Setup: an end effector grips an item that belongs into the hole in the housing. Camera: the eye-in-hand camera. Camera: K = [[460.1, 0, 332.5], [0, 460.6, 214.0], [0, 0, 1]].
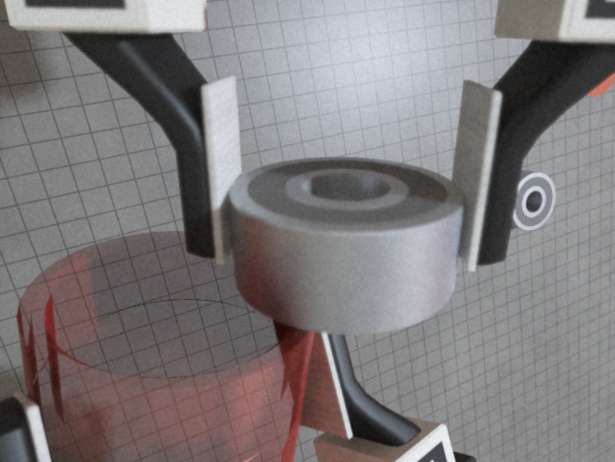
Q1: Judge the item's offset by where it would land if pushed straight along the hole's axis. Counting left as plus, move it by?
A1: 27.2 mm

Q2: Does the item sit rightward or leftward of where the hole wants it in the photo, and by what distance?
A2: Rightward, 27.2 mm

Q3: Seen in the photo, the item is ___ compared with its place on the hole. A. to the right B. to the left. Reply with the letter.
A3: A

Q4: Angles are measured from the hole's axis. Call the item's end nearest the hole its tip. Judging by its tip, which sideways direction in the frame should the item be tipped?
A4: Left

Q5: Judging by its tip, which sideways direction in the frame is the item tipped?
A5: Right

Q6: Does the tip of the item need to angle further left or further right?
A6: Further left

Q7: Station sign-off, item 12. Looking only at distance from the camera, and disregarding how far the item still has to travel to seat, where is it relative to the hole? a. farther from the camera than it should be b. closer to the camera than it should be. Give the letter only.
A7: a
